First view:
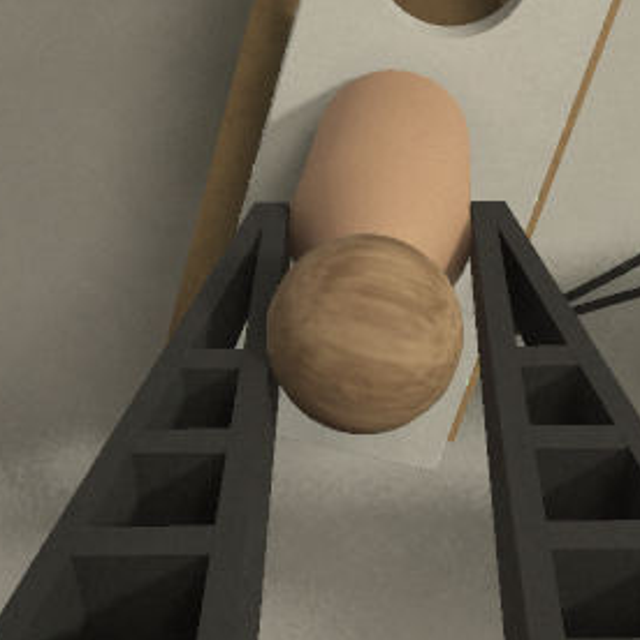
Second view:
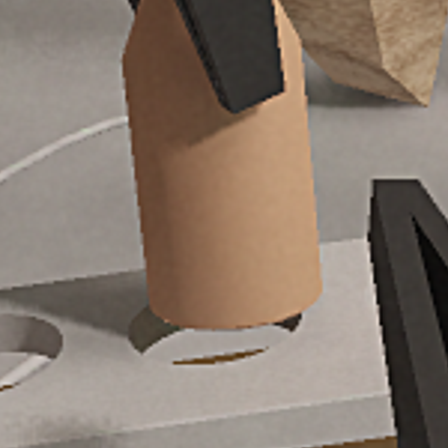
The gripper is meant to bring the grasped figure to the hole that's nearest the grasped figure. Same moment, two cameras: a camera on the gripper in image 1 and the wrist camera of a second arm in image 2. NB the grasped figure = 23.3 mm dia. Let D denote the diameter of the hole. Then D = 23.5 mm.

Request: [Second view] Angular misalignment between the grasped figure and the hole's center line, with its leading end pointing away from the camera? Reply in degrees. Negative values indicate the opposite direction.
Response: -4
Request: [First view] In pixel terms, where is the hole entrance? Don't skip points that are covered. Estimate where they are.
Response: (393, 154)
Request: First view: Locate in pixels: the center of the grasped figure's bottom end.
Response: (393, 140)
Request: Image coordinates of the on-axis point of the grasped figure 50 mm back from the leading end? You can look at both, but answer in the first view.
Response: (370, 297)
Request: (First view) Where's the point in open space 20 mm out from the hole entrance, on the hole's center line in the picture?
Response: (394, 212)
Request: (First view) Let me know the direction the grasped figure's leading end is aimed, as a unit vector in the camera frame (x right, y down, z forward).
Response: [0.04, -0.33, 0.94]
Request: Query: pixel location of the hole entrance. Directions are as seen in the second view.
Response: (214, 321)
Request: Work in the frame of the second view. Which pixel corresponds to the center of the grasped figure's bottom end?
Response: (236, 297)
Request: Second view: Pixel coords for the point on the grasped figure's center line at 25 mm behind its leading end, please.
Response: (217, 117)
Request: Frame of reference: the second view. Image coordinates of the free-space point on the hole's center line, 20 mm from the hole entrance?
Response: (195, 183)
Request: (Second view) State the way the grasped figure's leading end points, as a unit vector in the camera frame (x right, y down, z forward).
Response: [0.10, 0.97, 0.21]
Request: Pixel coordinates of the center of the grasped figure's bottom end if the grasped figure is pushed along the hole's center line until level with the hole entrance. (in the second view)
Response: (238, 314)
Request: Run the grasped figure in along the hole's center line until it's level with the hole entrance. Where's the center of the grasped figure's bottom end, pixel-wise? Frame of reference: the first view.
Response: (393, 134)
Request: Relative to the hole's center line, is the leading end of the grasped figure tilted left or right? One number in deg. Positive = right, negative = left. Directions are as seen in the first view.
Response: 4
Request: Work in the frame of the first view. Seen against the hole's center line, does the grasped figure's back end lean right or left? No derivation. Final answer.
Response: Left
